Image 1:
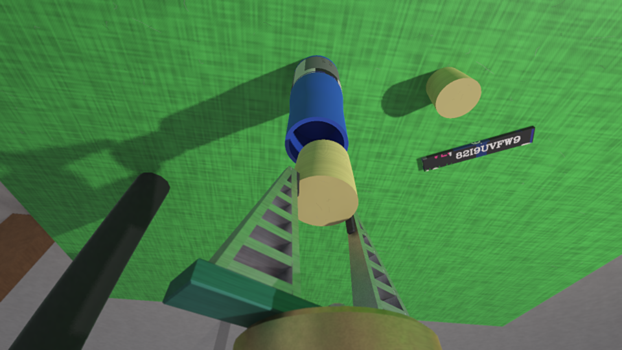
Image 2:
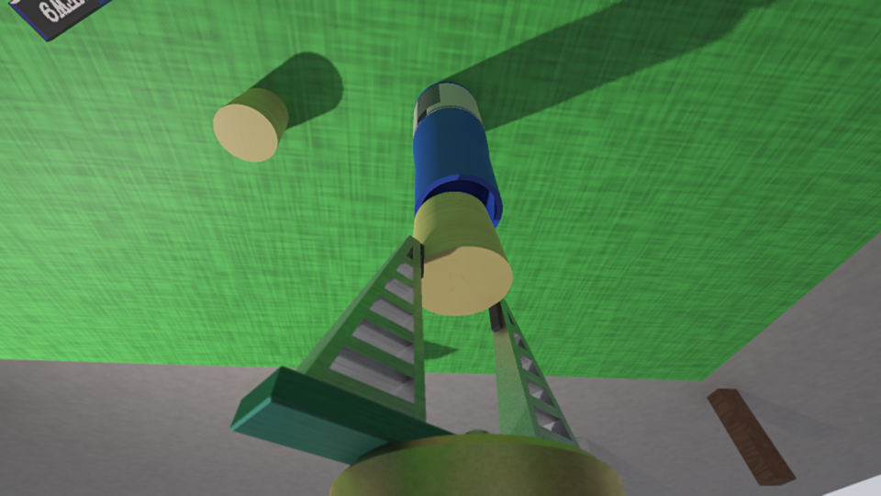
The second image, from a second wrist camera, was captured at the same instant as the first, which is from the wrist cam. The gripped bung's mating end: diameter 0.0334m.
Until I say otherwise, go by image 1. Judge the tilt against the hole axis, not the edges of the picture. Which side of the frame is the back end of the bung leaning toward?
Left

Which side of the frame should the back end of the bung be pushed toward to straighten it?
Right

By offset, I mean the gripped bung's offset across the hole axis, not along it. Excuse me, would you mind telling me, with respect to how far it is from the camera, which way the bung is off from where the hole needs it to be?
Too far from the camera

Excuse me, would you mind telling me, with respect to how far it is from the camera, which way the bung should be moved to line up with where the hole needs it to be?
Nearer the camera

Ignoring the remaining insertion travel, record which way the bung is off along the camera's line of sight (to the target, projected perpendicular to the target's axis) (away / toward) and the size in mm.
Away, 3.9 mm

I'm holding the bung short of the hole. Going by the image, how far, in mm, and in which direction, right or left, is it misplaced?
3.9 mm, right

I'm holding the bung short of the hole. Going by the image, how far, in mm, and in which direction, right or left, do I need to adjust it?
3.9 mm, left
